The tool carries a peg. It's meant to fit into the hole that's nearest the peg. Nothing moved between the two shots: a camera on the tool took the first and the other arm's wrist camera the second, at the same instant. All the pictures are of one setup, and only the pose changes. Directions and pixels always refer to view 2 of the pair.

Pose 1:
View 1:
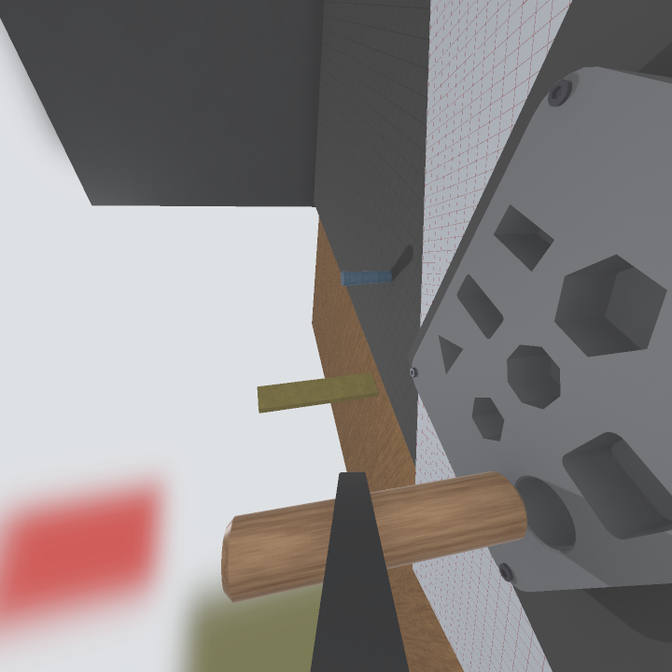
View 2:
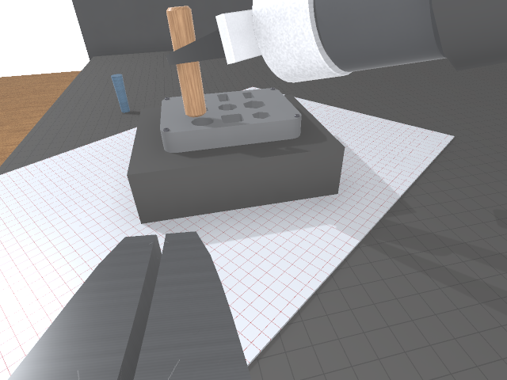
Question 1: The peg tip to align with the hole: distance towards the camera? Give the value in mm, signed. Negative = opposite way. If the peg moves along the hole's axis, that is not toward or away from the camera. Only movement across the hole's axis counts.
4.5
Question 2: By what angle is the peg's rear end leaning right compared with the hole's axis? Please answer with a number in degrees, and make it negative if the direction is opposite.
-2
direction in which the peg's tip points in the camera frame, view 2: [0.07, 0.84, 0.53]

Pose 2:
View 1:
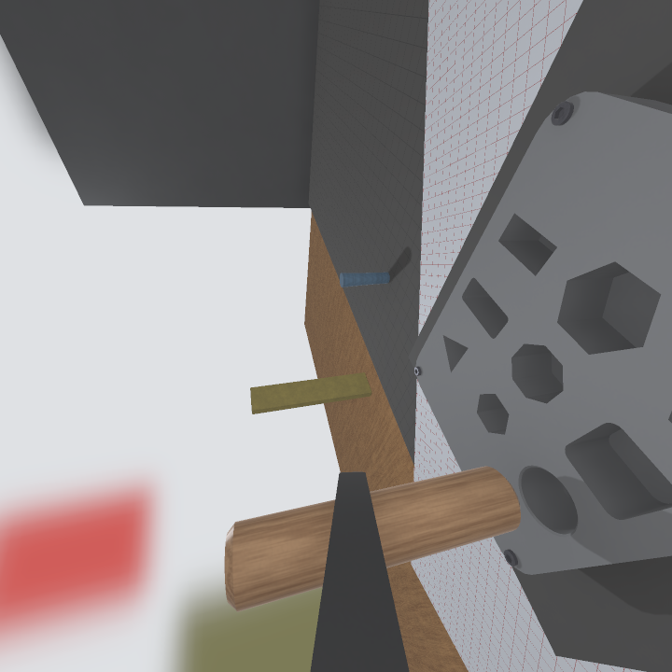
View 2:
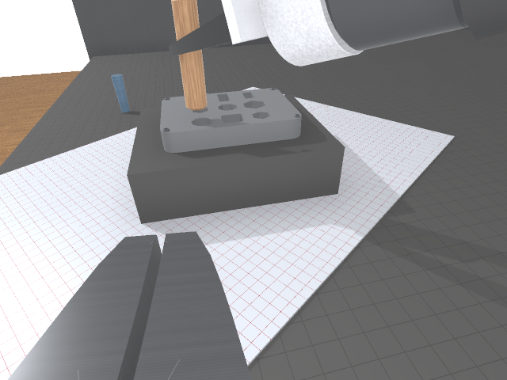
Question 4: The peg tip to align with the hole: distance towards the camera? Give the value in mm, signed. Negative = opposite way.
4.2
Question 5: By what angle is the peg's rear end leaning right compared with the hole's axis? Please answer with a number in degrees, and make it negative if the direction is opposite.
1
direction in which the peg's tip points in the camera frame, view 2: [0.02, 0.83, 0.55]
